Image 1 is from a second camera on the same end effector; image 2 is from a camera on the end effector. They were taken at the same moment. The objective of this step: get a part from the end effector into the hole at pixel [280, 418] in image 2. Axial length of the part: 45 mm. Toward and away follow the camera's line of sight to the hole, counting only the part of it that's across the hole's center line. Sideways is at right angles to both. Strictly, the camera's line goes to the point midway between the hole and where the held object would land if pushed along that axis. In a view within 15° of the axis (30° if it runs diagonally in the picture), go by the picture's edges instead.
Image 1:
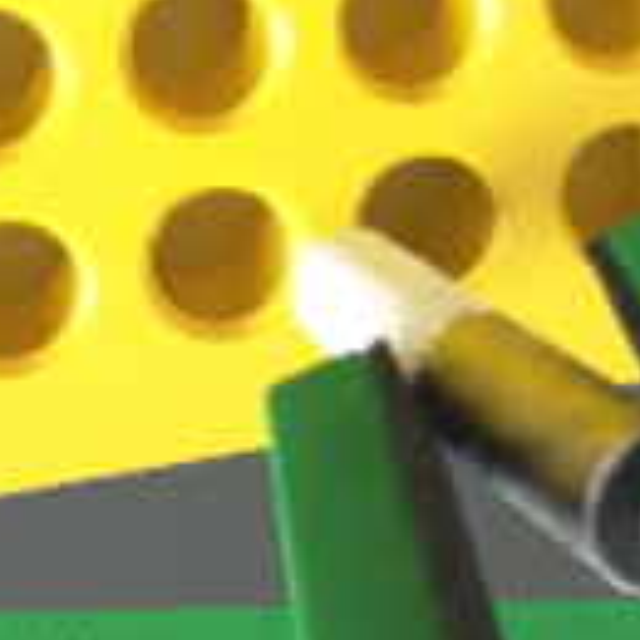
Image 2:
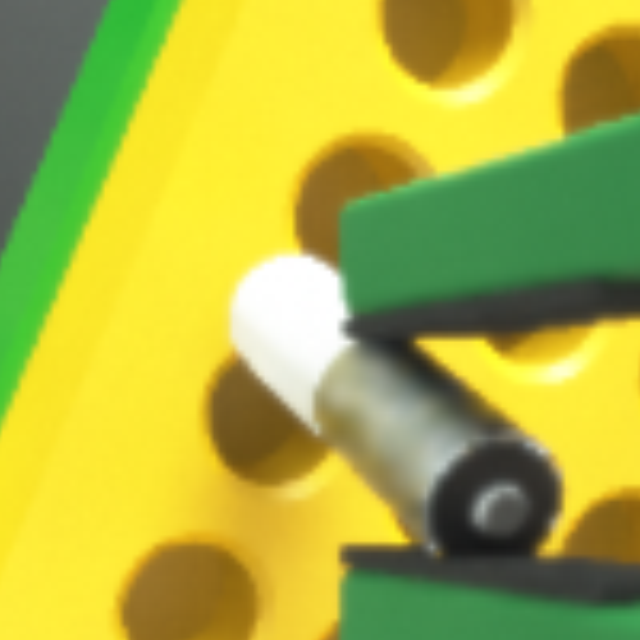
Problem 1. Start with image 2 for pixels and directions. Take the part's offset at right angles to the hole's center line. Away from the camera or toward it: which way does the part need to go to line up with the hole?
away
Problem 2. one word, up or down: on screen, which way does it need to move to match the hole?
down
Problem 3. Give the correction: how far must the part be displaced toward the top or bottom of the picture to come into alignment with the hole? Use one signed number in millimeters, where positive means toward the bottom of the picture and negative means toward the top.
+8.5 mm
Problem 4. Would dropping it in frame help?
Yes
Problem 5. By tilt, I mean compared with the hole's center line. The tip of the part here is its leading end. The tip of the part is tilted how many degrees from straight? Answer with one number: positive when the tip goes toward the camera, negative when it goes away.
+4°
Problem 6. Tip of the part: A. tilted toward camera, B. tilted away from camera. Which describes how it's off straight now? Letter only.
A
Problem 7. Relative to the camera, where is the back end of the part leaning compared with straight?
Away from the camera
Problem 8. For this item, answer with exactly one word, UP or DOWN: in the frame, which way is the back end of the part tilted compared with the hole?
DOWN
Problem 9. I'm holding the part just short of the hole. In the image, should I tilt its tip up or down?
Down
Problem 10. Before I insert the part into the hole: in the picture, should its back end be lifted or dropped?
Lifted
